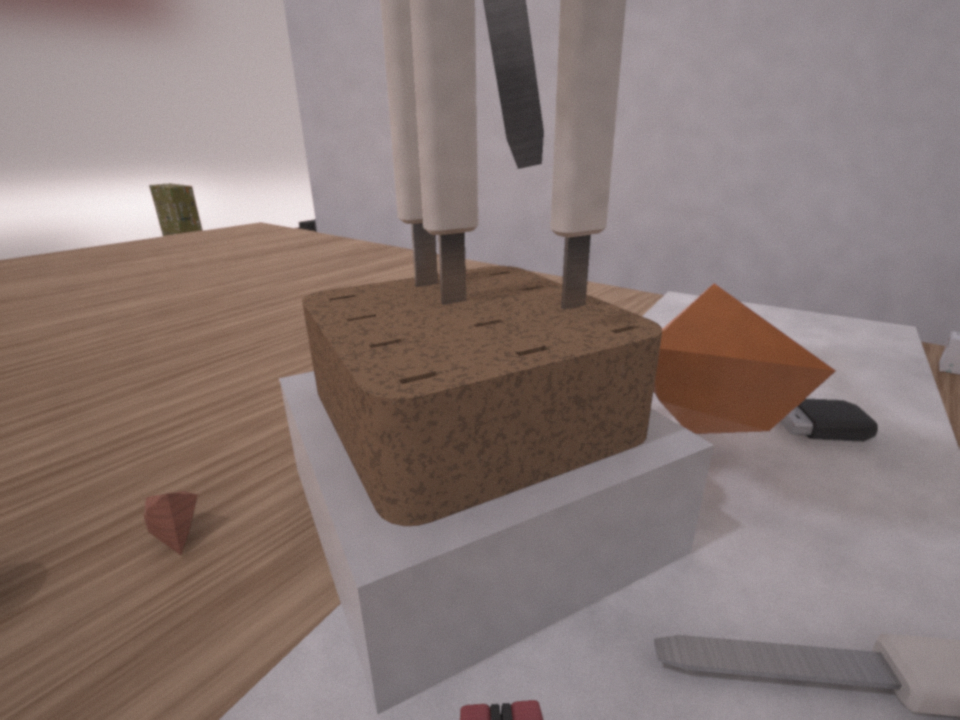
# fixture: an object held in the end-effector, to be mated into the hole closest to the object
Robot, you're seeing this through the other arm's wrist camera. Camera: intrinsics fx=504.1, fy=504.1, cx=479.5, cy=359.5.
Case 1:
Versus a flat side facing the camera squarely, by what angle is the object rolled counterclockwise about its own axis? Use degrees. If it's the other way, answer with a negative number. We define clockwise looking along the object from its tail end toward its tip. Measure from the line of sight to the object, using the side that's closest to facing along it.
1
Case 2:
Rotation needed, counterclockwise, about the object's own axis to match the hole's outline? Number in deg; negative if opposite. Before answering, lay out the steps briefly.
Across its tip, its midline runs from (517, 169) to (541, 163)
Matched to the hole, that would run from (519, 169) to (539, 163)
So it's rolled about 31° clockwise
So: 31
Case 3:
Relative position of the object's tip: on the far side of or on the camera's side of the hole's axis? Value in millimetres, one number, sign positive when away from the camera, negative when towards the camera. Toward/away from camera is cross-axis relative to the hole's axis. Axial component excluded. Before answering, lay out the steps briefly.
Tip at (529, 166), hole at (532, 351)
Gap along the axis ≈ 52.4 mm
Pushed straight in, it lands at (525, 342)
Its miss has a component of 7.9 px away from the camera
Scale that way ≈ 1.25 px/mm
Offset = 7.9 / 1.25 = 6.3 mm
So: 6.3
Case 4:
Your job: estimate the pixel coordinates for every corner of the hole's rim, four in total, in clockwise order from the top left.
(514, 352), (544, 345), (549, 349), (519, 356)
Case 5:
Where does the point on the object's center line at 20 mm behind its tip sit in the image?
(517, 85)
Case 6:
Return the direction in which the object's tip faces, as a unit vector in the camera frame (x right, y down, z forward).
[0.20, 0.88, 0.43]
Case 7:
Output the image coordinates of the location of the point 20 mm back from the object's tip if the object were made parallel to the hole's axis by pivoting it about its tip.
(531, 83)
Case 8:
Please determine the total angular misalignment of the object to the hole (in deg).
11
